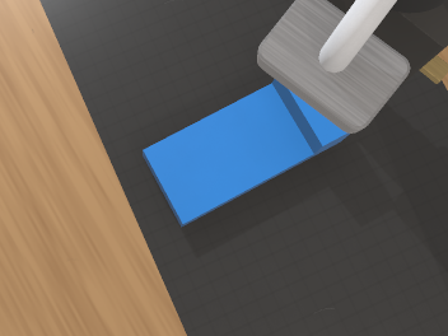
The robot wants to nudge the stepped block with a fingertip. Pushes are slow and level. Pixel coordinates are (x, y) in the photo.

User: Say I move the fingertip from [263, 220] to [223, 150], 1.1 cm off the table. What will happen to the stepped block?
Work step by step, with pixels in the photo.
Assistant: In the photo, it goes mostly up.
The center of mass is at [258, 137].
The push's line passes left of the center of mass.
Pushing up, left of the center of mass, turns it clockwise.
Answer: It slides, and turns clockwise by about 35° (seen from above).
